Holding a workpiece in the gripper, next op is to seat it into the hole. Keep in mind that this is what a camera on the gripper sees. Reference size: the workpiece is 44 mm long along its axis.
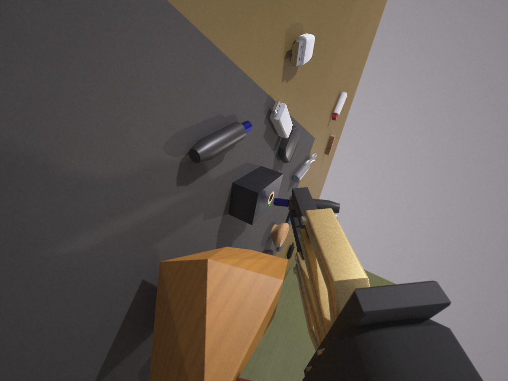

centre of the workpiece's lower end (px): (273, 201)
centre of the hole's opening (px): (271, 197)
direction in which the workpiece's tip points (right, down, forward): [-0.97, -0.09, 0.24]
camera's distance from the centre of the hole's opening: 16.4 cm
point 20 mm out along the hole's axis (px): (296, 208)
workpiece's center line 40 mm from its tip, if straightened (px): (328, 223)
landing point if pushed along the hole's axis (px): (269, 199)
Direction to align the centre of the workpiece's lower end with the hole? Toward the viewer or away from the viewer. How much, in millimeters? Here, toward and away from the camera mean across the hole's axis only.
Unclear from this view: somewhere between 1.0 mm toward and 11.0 mm away. I'd look again from closer, or from another side.
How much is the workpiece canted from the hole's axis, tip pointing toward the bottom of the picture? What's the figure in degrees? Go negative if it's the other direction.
16
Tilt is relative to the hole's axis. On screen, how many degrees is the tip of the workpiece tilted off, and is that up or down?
16°, down
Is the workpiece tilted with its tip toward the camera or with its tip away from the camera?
It's tilted 6° with its tip toward the camera.
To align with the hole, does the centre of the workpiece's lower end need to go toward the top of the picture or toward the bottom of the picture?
up
